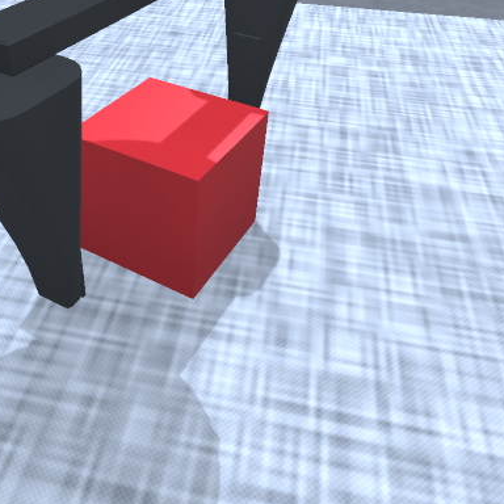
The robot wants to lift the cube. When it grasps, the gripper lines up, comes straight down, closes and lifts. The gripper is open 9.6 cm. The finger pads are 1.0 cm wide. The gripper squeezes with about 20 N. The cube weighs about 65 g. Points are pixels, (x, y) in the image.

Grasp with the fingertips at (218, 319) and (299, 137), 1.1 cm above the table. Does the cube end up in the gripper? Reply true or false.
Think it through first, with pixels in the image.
Way in: clear.
The fingers overlap it by 3.0 cm from their tips.
They only catch its edge, so the first finger pushes it aside.
Answer: false
